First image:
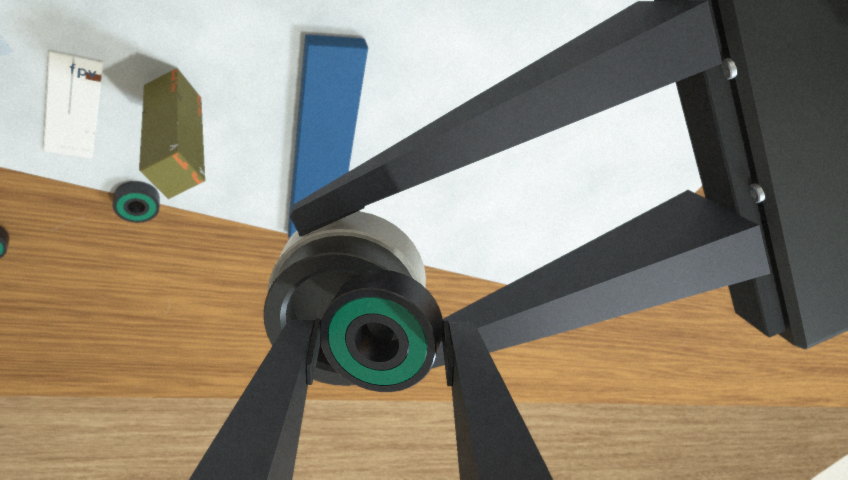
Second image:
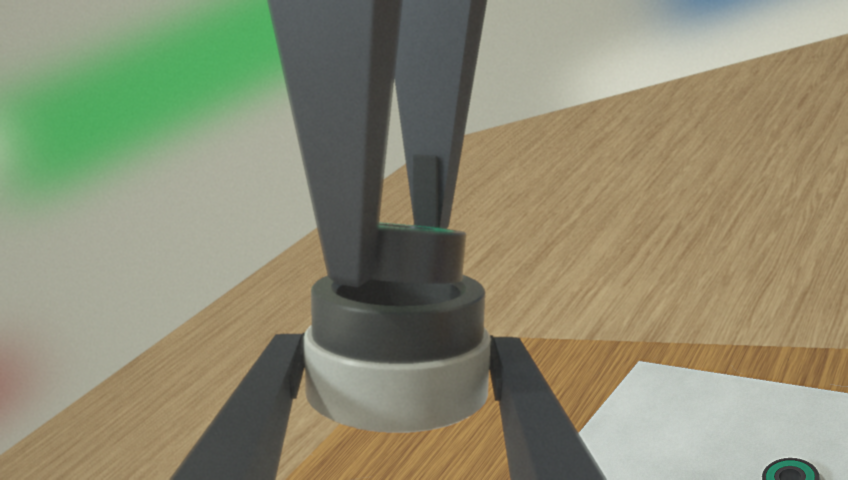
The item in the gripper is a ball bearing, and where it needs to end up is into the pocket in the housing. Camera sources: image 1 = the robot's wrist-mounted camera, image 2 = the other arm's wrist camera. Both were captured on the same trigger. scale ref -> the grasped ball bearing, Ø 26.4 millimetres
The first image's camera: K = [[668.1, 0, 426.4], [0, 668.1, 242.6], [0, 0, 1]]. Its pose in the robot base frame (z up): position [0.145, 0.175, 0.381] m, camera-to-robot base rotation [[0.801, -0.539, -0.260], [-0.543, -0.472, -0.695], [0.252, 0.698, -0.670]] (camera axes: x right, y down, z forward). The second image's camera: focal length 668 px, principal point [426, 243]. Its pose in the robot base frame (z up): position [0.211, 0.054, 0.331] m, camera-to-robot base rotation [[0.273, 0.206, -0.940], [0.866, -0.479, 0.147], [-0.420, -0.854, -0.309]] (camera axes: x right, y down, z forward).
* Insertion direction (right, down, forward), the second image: [-0.02, 0.98, 0.21]
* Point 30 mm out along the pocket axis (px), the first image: [318, 399]
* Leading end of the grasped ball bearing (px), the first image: [386, 321]
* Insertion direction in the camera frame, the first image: [0.02, -0.40, 0.91]
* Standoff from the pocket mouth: 6.1 mm
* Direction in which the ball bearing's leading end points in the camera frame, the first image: [0.18, -0.39, 0.90]

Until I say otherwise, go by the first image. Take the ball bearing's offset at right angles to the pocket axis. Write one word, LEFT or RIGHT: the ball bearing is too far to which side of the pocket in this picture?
RIGHT

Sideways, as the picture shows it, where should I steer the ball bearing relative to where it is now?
Further left
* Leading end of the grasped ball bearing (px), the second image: [394, 273]
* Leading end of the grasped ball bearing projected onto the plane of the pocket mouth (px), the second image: [394, 303]

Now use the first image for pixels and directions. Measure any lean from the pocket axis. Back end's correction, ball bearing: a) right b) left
a

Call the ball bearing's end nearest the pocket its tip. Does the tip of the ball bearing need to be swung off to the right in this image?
No.

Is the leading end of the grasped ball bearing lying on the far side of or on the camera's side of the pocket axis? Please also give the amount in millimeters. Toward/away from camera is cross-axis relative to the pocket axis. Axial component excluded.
6.7 mm to the camera's side
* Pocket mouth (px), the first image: [339, 323]
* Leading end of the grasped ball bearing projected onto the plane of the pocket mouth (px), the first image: [388, 308]
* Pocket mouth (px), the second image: [398, 286]

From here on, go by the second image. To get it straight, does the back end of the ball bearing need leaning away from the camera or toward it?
Toward the camera

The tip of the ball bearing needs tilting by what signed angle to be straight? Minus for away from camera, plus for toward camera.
-8°
